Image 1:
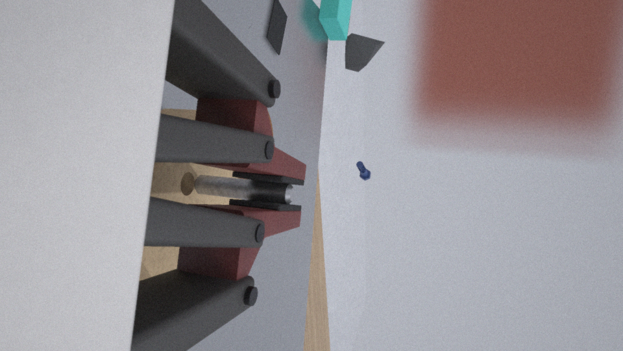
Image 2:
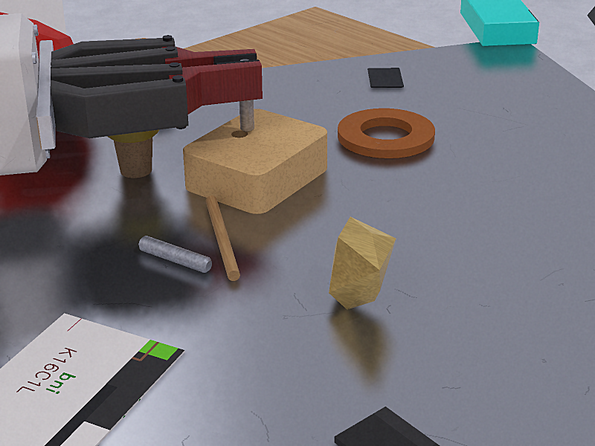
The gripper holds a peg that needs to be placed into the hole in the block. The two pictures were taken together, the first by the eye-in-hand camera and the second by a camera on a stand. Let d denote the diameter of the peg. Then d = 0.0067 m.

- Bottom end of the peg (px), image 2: x=247, y=130
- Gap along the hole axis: 1.4 mm
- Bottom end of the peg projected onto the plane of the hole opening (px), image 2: x=247, y=133
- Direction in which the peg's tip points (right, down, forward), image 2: [0.01, 0.86, 0.51]
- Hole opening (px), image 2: x=239, y=134

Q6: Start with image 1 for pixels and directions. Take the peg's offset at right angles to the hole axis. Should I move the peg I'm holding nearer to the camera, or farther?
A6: I should move it nearer.

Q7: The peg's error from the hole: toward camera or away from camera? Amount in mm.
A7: Away from camera, 3.9 mm.
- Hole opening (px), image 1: x=187, y=183
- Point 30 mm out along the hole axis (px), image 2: x=237, y=74
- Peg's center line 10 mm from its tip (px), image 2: x=246, y=110
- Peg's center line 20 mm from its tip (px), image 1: x=250, y=189
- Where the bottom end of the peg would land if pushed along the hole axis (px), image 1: x=194, y=183
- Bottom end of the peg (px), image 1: x=197, y=184

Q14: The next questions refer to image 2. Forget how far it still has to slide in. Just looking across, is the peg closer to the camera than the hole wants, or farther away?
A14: farther away
